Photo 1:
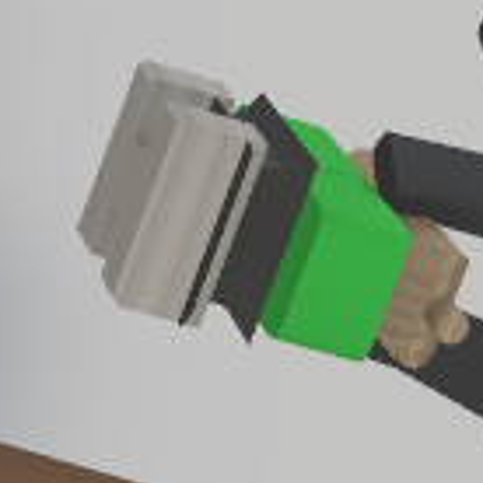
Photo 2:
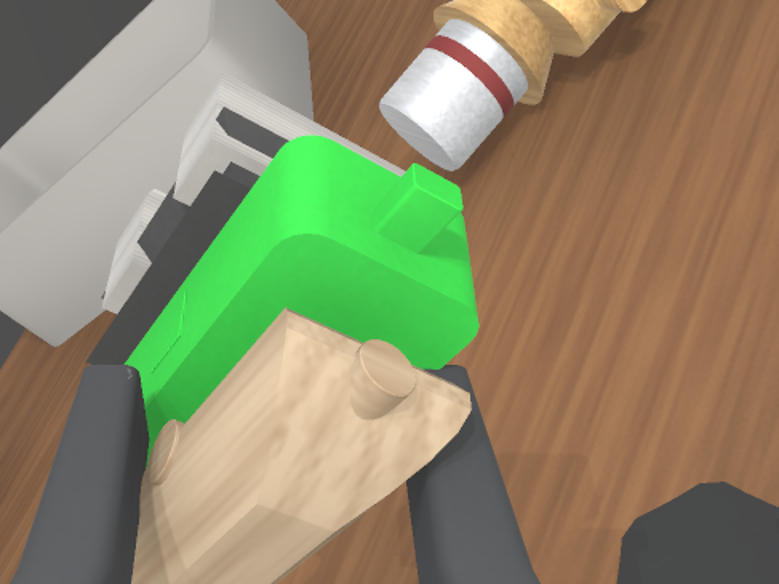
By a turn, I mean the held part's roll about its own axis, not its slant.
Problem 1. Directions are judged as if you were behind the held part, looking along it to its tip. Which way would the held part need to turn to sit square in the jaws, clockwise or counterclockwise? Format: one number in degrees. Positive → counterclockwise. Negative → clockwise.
30.5
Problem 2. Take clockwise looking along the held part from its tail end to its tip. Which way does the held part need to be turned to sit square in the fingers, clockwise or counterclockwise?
counterclockwise
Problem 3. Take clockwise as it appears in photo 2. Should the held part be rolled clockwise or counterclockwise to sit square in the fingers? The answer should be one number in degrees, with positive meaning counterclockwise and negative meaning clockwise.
30.5
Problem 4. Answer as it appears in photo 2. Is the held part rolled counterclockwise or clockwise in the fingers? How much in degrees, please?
30.5 degrees clockwise
